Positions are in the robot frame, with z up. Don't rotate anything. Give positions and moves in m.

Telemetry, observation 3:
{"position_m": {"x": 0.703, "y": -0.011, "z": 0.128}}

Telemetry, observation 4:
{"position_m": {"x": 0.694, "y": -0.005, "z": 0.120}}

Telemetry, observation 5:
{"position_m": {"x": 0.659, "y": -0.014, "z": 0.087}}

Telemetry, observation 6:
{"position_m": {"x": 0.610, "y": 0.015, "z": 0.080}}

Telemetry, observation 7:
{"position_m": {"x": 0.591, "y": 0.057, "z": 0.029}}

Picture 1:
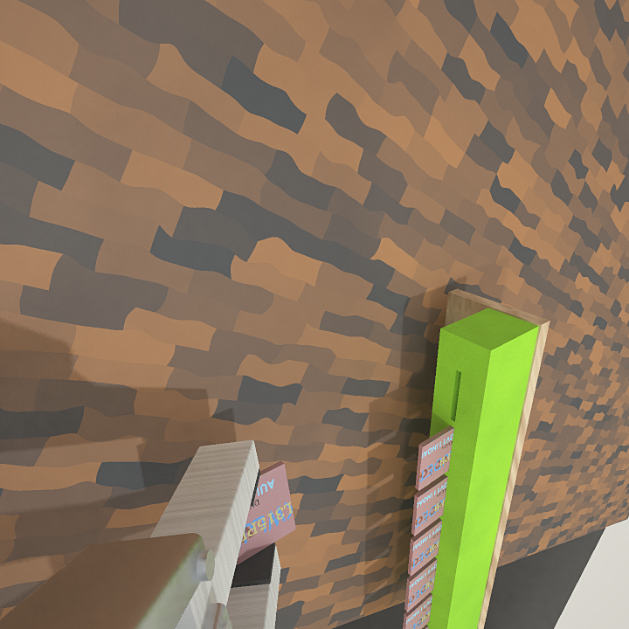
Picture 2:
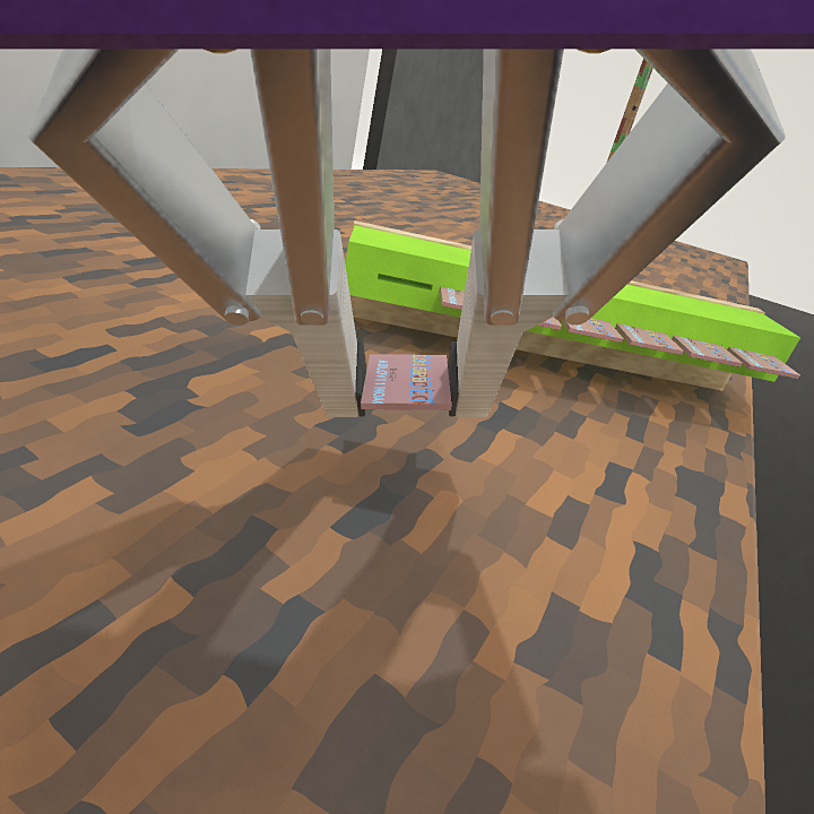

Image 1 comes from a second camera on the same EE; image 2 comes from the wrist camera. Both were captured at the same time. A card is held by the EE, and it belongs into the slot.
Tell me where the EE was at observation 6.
{"x": 0.610, "y": 0.015, "z": 0.080}

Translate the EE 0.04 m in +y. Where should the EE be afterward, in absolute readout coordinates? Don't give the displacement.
{"x": 0.591, "y": 0.097, "z": 0.029}
